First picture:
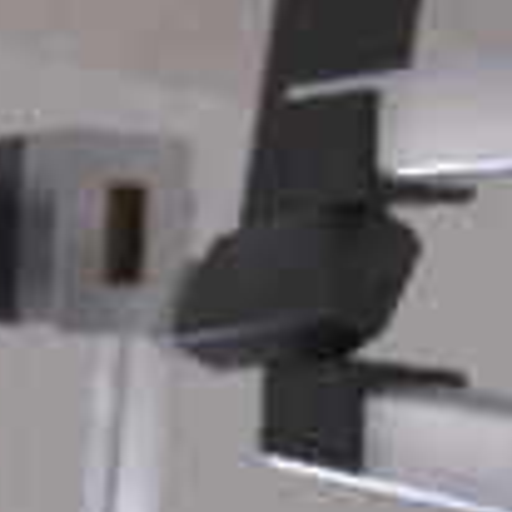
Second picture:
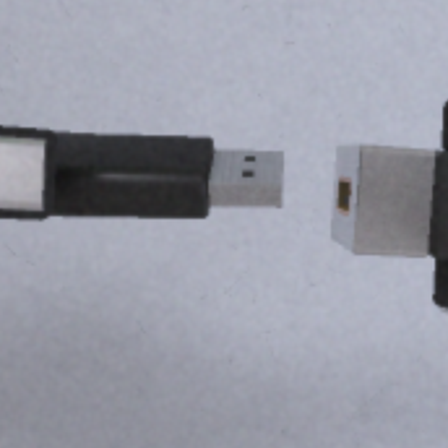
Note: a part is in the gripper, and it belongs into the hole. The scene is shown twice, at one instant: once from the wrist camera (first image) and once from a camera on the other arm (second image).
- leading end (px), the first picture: x=181, y=310
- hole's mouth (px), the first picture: x=125, y=233
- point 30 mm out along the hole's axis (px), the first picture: x=234, y=233
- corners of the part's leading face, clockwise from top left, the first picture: x=187, y=259, x=216, y=277, x=176, y=362, x=145, y=344
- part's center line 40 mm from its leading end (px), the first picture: x=337, y=280
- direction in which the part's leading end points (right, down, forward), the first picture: [-0.43, 0.08, 0.90]
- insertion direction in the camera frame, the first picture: [-0.47, -0.04, 0.88]
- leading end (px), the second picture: x=283, y=178
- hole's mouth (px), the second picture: x=343, y=195
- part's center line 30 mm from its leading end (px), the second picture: x=99, y=174
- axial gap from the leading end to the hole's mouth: 12.1 mm
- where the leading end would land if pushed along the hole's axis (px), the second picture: x=353, y=183
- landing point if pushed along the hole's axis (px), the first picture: x=140, y=307
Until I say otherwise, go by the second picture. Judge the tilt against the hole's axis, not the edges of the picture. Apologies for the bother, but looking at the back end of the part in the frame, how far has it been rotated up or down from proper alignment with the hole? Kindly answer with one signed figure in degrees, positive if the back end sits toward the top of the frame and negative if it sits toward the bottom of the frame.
-3°
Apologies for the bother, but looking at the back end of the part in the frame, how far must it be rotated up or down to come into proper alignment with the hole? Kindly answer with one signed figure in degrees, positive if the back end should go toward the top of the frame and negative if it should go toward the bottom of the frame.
+3°
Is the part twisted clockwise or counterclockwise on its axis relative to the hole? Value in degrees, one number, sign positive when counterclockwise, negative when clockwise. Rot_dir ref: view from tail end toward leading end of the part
-28
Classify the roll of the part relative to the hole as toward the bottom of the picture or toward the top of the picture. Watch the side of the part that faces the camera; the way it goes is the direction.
down
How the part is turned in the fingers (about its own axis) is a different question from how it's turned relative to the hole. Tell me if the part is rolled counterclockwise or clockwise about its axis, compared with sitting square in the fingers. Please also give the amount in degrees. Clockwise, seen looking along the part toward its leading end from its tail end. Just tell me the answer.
clockwise, 27 degrees
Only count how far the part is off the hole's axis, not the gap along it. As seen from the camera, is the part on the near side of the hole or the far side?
near
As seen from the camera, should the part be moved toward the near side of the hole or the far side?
far
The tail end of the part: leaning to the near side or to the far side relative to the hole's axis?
far side
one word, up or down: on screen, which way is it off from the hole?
up
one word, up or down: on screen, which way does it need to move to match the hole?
down
